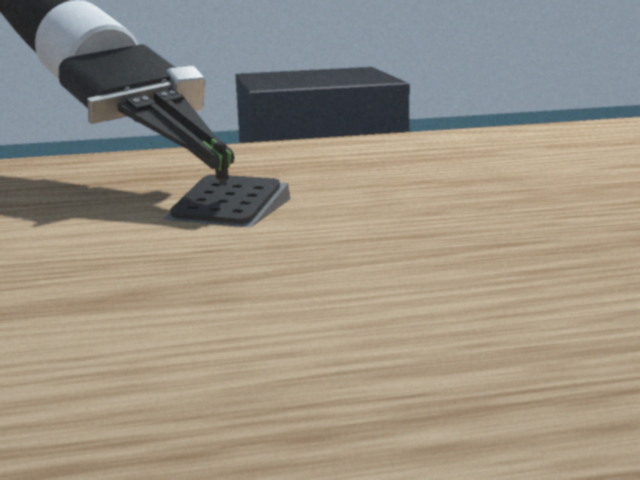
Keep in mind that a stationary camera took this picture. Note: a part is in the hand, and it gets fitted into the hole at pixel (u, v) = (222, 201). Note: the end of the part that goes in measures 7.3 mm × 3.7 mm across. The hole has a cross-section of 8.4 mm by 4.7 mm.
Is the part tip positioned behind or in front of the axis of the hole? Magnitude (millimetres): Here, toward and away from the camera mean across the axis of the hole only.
7.3 mm behind
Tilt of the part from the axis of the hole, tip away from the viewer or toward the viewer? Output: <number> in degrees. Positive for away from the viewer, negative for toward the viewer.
-4
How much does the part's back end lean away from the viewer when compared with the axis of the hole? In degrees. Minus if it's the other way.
4
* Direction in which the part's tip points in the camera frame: [0.03, 0.91, 0.41]
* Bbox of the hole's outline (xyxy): [217, 199, 228, 202]
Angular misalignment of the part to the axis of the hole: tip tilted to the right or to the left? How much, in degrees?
4° left
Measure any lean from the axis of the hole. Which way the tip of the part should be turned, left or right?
It should be turned to the right.
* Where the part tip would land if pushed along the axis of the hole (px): (225, 196)
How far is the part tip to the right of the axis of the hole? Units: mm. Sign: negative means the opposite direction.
2.2
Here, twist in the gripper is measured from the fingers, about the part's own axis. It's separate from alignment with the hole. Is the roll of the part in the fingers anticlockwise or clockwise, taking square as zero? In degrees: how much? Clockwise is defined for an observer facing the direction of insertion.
Unclear from this view: probably between 8° anticlockwise and 55° anticlockwise. I'd look again from closer, or from another side.
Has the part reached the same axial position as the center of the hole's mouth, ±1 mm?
No
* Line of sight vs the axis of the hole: 64°
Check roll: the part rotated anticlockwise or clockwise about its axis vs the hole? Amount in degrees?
Unclear from this view: probably between 22° clockwise and 25° anticlockwise. A closer look or another angle would help.
